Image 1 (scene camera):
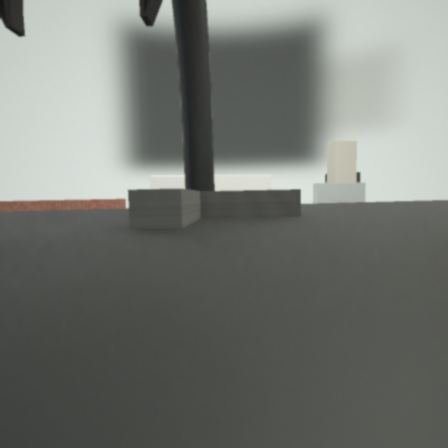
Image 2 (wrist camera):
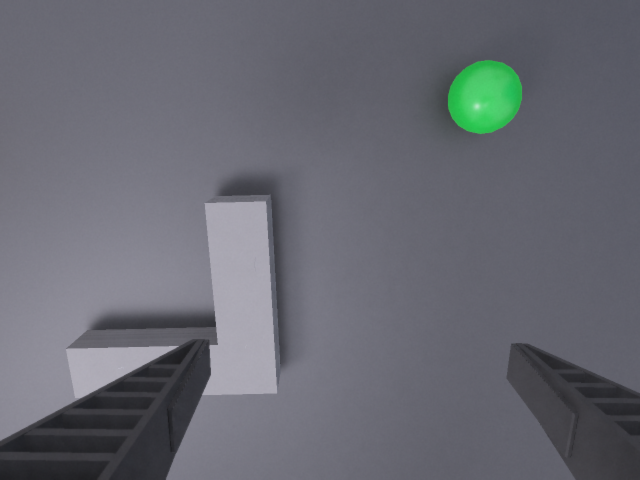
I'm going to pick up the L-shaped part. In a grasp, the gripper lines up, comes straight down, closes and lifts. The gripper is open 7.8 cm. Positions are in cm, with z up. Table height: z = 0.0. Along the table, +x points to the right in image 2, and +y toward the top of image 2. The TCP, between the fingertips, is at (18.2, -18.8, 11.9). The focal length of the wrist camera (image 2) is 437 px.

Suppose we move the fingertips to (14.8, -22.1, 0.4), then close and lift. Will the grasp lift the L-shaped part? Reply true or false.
true

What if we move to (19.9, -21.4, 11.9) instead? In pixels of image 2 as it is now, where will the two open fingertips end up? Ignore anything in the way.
(278, 444) and (559, 447)

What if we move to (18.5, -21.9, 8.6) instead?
(249, 389) and (470, 392)

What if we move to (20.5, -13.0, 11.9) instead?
(295, 131) and (634, 136)

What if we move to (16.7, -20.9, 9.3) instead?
(187, 377) and (424, 380)
